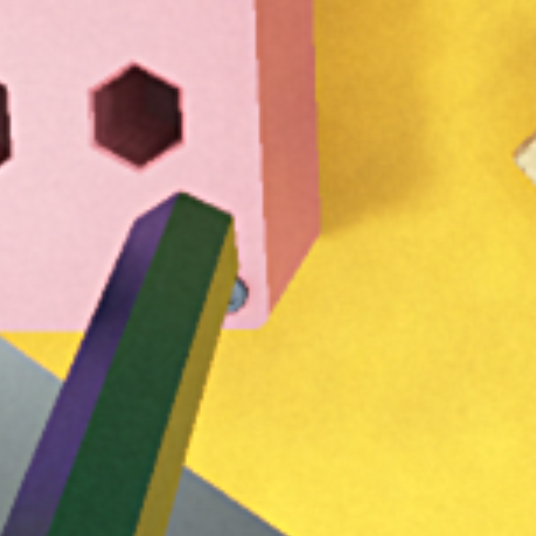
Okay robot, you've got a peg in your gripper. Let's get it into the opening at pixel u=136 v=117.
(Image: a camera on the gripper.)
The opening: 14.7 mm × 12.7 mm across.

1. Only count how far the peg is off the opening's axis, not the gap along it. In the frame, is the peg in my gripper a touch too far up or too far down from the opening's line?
down
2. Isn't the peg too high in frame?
No
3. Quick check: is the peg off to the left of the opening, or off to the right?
It's off to the right.
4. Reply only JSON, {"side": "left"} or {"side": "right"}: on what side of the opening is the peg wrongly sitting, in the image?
{"side": "right"}
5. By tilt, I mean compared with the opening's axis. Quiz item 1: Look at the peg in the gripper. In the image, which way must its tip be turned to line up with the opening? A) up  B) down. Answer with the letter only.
B
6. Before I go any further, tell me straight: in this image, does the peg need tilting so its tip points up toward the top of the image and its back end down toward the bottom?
No
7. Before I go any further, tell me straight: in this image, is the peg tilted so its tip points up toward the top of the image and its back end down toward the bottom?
Yes
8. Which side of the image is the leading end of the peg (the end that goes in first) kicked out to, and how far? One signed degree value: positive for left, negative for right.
3°
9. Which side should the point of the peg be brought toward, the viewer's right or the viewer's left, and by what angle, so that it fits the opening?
The viewer's right, 3°
